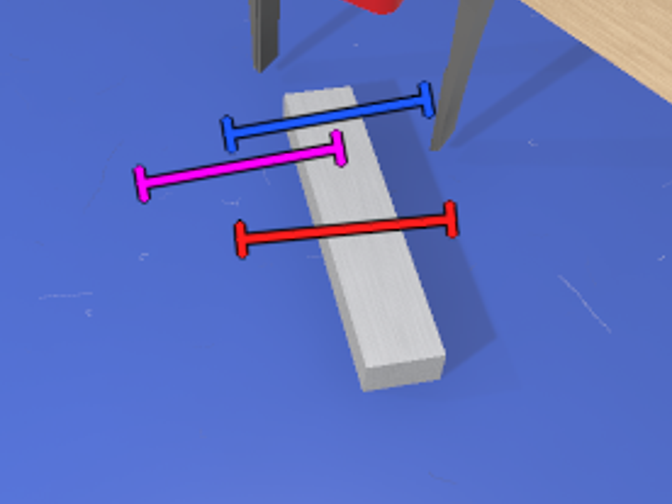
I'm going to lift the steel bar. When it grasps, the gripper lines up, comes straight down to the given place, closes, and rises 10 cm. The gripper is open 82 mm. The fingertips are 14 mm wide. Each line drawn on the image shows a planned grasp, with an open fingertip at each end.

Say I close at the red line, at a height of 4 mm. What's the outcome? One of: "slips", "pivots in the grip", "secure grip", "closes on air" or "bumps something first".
secure grip
